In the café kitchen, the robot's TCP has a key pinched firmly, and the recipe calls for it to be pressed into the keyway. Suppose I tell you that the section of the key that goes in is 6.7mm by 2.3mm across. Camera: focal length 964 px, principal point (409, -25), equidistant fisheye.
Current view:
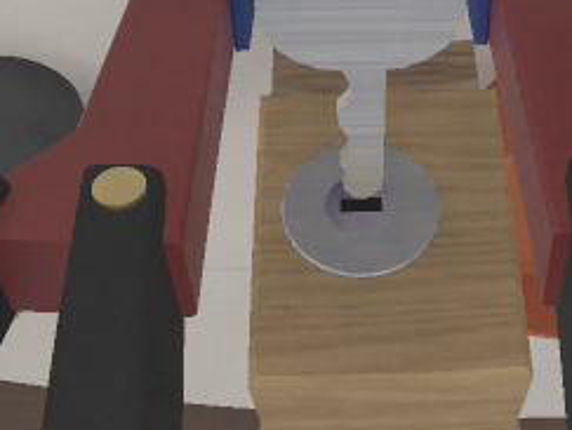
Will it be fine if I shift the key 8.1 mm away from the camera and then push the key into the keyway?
Yes. It's already straight, so go ahead.
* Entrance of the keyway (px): (361, 204)
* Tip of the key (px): (360, 192)
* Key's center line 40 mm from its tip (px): (360, 15)
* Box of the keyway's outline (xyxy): [340, 197, 382, 212]
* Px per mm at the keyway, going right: 5.7
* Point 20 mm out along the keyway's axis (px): (358, 141)
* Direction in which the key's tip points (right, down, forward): [-0.04, 0.72, 0.69]
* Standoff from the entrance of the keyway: 17.4 mm
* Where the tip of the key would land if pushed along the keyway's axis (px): (362, 244)
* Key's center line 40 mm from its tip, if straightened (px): (354, 23)
